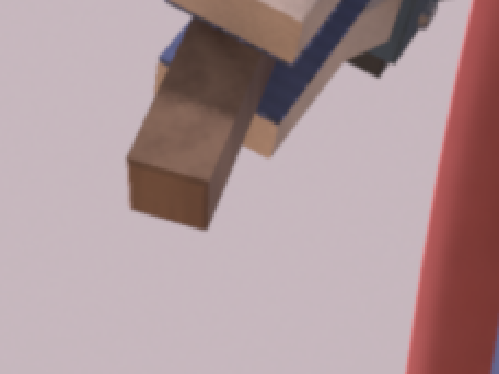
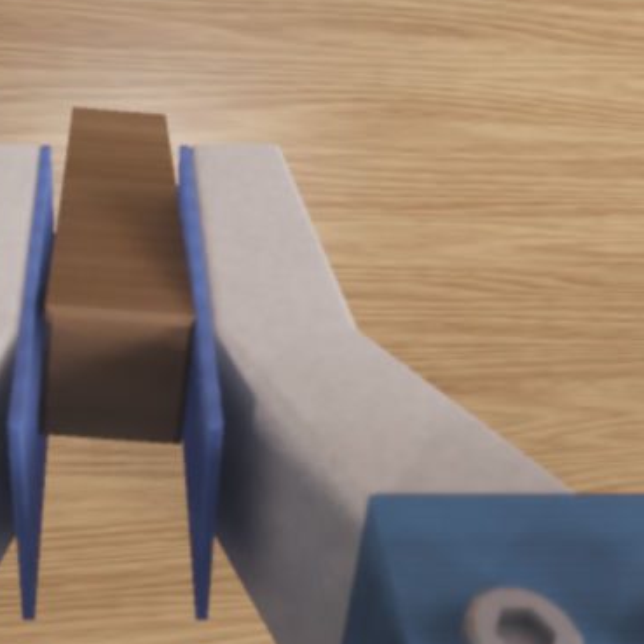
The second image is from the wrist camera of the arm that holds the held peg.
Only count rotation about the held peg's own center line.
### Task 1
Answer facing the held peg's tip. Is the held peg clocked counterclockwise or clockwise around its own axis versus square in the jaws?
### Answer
counterclockwise
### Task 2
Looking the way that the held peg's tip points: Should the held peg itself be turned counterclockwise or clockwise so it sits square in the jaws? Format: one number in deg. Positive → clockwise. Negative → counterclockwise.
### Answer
-5
